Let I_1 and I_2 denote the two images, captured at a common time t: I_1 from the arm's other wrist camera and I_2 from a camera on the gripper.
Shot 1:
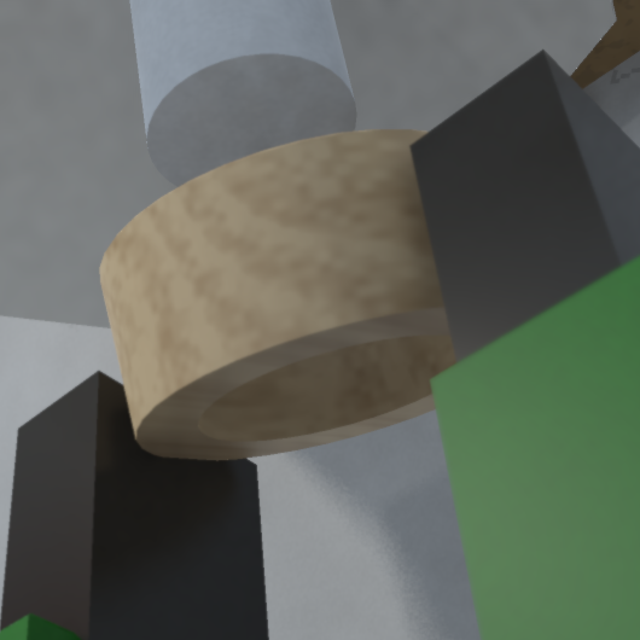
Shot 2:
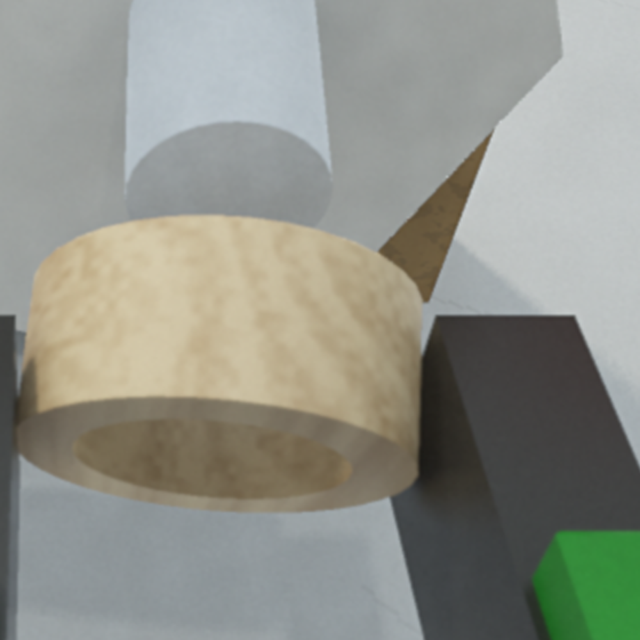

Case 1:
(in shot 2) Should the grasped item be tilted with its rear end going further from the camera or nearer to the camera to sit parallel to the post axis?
Nearer

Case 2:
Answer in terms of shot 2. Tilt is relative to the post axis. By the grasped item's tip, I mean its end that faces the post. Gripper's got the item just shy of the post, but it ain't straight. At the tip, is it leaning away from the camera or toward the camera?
Toward

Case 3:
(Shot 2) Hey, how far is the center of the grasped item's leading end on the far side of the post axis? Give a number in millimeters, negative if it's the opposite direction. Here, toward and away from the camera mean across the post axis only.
4.0

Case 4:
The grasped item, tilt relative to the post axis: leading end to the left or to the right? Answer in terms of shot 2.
Right

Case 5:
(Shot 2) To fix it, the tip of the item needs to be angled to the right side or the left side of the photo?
It needs to be angled to the left side.
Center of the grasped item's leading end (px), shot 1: (292, 233)
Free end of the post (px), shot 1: (251, 132)
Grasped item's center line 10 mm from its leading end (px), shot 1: (319, 326)
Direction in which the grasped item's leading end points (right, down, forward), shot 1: [-0.22, -0.92, 0.32]
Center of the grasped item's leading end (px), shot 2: (222, 305)
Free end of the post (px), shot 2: (227, 197)
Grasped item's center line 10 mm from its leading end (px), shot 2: (215, 397)
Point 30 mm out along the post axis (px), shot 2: (236, 445)
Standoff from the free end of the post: 10.9 mm
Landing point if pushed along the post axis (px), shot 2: (220, 223)
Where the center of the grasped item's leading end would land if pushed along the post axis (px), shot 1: (276, 150)

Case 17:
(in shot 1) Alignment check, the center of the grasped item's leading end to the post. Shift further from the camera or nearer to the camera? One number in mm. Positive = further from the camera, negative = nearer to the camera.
-3.5

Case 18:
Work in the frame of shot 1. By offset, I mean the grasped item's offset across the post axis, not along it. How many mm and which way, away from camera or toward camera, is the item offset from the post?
3.5 mm away from the camera.

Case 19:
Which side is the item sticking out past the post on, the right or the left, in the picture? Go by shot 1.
right
